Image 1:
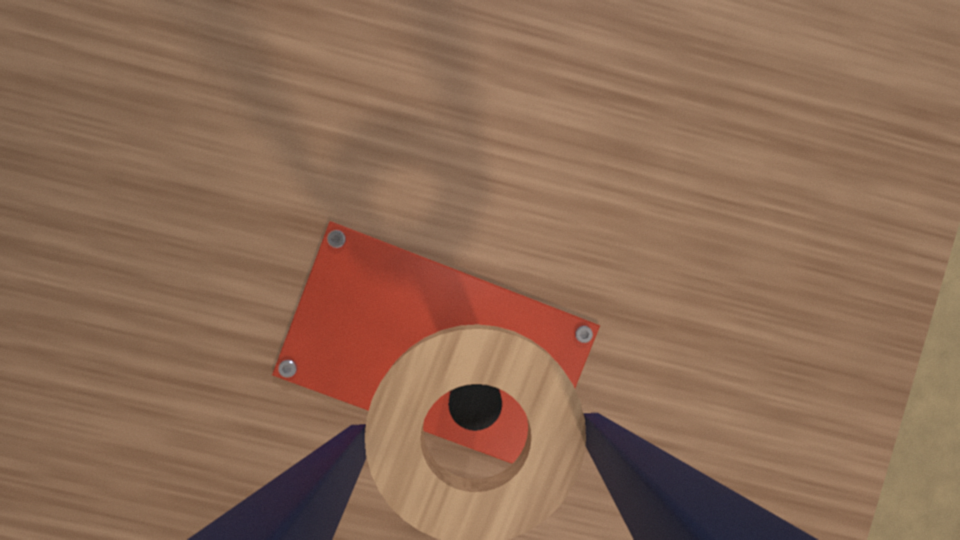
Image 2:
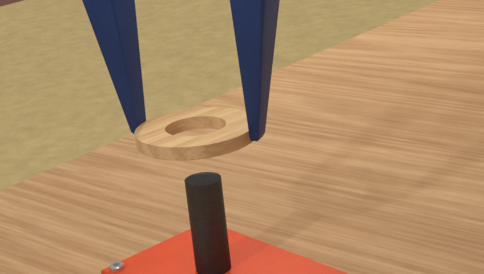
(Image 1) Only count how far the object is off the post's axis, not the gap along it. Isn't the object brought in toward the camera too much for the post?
Yes

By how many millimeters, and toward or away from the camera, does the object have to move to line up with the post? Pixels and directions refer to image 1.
1.0 mm away from the camera.

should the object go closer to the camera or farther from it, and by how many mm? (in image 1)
farther from the camera, 1.0 mm
